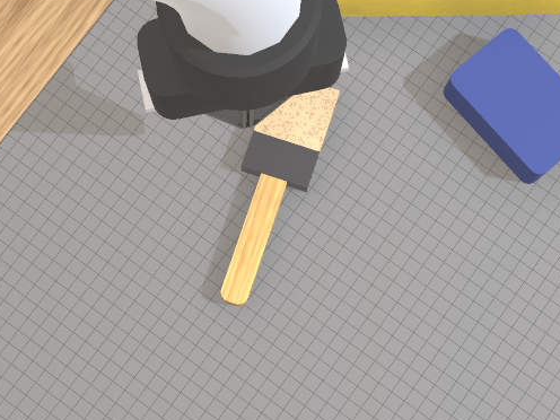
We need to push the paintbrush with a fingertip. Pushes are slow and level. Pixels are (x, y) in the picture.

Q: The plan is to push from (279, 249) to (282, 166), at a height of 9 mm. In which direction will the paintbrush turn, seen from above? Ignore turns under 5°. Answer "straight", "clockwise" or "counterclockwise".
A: straight
